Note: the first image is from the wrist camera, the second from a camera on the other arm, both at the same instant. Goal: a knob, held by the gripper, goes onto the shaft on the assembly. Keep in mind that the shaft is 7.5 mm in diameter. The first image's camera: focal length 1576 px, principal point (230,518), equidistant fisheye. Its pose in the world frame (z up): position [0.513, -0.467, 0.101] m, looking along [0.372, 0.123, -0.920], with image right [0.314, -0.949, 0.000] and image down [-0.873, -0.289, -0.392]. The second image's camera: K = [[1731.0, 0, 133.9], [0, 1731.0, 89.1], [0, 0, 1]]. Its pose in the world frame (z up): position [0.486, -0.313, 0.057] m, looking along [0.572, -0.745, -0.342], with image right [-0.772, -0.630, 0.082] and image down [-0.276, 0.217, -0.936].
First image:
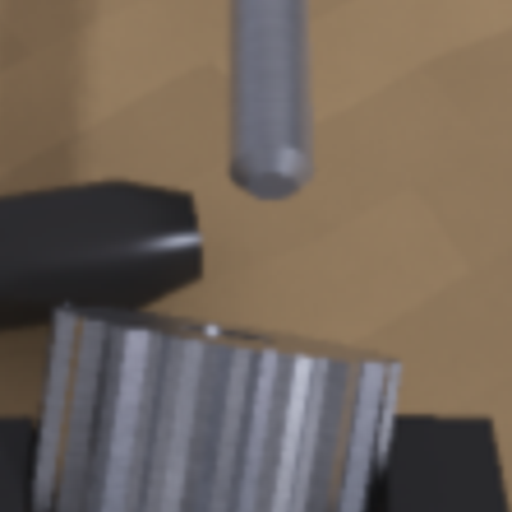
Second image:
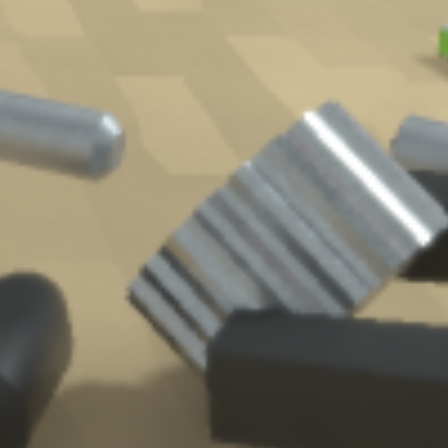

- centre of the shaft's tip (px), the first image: (271,186)
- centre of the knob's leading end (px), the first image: (228,333)
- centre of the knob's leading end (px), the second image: (232,199)
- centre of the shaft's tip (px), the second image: (117,150)
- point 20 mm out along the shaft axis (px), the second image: (302,191)
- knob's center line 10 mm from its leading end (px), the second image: (301,273)
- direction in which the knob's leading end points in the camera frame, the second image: [-0.67, -0.72, 0.20]
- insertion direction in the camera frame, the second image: [-0.93, -0.19, 0.31]
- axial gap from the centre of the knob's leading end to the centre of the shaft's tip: 13.9 mm
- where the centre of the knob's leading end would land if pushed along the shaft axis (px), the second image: (103,171)
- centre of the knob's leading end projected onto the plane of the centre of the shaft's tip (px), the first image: (228,192)
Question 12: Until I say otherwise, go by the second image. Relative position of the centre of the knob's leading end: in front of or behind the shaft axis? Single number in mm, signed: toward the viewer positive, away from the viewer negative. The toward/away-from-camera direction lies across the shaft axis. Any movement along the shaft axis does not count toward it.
3.0
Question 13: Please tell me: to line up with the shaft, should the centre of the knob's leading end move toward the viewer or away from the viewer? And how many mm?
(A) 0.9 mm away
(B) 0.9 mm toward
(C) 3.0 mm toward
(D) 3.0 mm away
D
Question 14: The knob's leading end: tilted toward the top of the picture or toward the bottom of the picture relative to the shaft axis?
up
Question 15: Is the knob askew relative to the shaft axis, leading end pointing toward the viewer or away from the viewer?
toward
